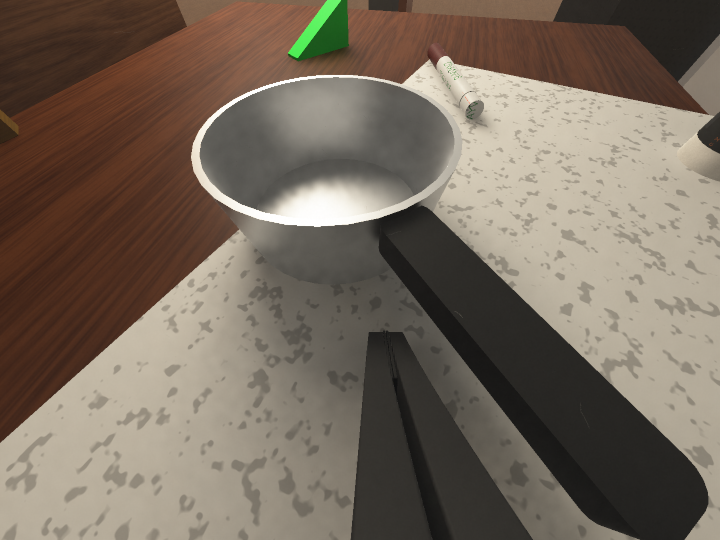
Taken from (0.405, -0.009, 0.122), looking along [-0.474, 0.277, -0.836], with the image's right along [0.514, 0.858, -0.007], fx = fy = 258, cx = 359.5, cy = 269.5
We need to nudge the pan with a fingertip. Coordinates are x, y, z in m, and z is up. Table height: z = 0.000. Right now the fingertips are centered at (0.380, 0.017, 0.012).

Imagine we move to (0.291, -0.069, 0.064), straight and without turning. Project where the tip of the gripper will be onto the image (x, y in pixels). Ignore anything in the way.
(29, 197)

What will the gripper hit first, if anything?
Nothing

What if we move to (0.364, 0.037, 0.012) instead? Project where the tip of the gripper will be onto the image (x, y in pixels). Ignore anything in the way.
(401, 293)
